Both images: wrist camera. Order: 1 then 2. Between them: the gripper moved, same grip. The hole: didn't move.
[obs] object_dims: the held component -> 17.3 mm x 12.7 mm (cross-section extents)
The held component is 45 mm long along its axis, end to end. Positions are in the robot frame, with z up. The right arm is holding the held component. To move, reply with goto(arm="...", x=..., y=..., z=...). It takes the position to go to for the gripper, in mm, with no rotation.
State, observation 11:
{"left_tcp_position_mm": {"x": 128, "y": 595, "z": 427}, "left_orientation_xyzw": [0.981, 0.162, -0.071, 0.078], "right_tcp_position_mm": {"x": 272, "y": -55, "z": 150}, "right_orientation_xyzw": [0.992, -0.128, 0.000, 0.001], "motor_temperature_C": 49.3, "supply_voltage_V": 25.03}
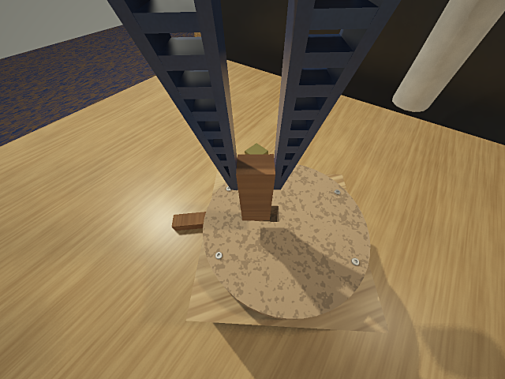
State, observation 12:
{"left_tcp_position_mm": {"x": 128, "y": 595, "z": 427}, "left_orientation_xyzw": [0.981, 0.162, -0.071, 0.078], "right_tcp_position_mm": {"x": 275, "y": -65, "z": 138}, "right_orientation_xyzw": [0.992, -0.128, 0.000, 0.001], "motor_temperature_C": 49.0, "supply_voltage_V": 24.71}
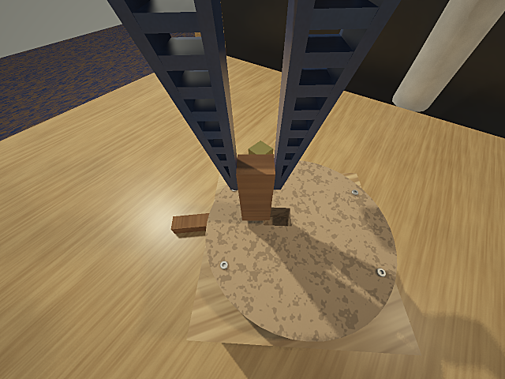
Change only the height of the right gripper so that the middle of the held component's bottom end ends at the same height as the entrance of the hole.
goto(arm="right", x=275, y=-65, z=133)
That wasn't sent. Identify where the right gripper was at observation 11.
{"x": 272, "y": -55, "z": 150}
